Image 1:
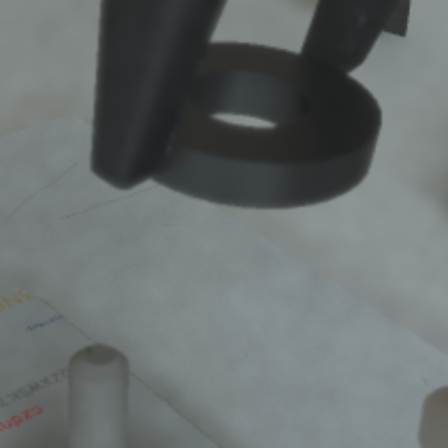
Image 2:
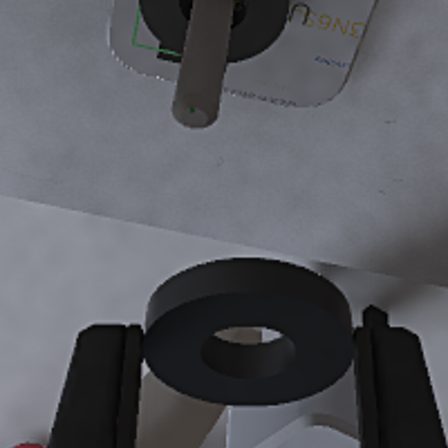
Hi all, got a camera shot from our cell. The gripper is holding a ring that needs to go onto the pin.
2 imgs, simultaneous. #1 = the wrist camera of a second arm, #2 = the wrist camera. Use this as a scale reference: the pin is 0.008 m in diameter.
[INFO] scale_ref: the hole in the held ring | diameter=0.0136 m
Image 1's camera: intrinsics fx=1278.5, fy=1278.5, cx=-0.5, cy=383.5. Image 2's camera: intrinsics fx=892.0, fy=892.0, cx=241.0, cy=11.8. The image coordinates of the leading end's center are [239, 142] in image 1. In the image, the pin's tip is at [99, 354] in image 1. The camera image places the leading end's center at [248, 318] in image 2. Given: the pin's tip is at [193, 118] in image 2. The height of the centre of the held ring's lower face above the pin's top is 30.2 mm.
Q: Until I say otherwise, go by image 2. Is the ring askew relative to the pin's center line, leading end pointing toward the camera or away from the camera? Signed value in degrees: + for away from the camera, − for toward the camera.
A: -3
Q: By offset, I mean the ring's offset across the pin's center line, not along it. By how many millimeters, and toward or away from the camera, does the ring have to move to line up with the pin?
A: 9.8 mm toward the camera.
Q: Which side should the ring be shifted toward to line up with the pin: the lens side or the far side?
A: the lens side
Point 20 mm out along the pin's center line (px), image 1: [101, 223]
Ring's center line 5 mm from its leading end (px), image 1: [246, 102]
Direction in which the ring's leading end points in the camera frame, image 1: [-0.05, 0.77, 0.63]
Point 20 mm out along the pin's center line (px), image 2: [178, 208]
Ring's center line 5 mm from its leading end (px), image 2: [248, 349]
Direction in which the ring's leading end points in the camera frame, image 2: [0.01, -0.63, 0.78]
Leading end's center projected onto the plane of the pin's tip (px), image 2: [260, 168]
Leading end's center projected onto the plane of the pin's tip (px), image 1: [219, 349]
